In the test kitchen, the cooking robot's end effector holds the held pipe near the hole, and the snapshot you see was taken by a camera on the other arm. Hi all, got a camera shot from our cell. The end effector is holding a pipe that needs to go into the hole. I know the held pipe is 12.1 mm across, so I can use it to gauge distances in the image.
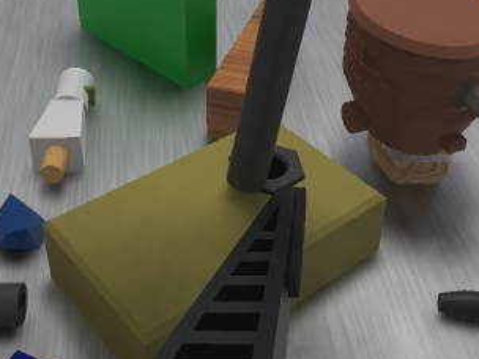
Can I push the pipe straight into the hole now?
No. Swing the pipe's back end 9.7° left and 3.6° toward the camera, pivoting on its leading end. Shift the pipe 6.2 mm right and 9.7 mm away from the camera. Then push it straight in.
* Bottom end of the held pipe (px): (245, 180)
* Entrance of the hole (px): (266, 165)
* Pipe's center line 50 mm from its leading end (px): (280, 34)
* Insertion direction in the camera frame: [-0.01, 0.83, 0.55]
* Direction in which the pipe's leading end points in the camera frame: [-0.18, 0.85, 0.50]
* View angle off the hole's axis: 50.9°
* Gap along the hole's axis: 1.7 mm
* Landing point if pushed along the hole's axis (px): (245, 184)
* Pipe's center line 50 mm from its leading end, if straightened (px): (248, 36)
